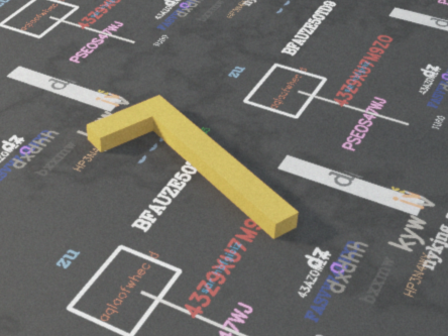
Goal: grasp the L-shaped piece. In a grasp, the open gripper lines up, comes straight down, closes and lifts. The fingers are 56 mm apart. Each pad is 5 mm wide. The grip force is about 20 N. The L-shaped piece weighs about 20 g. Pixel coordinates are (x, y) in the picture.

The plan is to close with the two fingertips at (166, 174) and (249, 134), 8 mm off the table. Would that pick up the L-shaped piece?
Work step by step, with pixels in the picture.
Way in: clear.
The fingers overlap it by 3 mm from their tips.
Width at the pads: 14 mm
Once gripped, the pads press on it head-on.
Weight: about 20 g
Center of mass: (190, 153), 10 mm horizontally from the middle of where it's gripped
The pads can hold that.
Answer: Yes.
